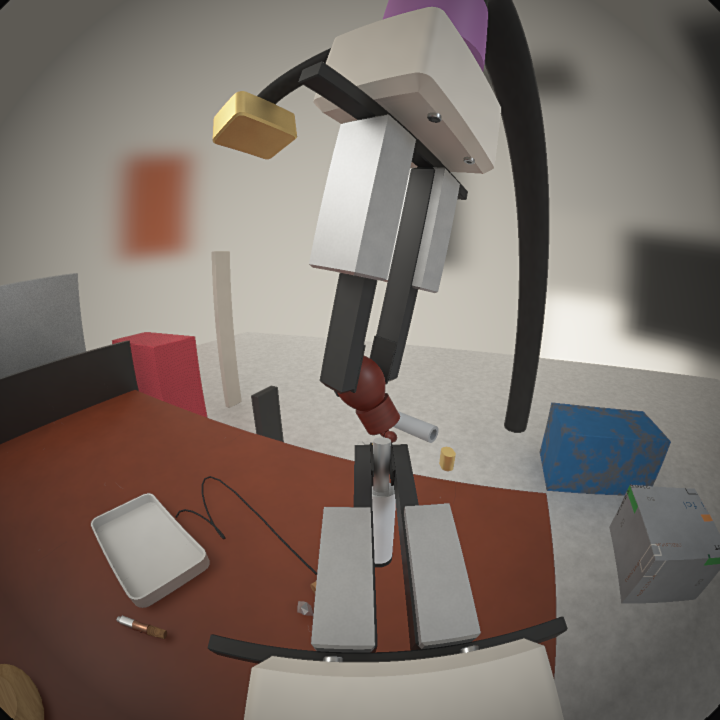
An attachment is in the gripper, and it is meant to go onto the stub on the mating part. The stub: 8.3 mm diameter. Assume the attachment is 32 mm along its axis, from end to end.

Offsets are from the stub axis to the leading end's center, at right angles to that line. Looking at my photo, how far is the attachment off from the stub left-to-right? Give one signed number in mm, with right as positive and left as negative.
+0.8 mm
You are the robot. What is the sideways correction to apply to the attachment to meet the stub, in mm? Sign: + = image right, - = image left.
-0.8 mm
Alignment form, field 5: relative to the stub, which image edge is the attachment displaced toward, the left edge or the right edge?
Right edge
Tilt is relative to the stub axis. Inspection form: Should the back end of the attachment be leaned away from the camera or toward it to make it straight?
The back end should be leaned 5° away from the camera.
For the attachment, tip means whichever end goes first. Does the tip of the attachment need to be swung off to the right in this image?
No.
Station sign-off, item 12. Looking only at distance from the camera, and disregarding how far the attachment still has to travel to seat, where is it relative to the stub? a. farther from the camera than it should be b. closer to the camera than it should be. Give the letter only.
b
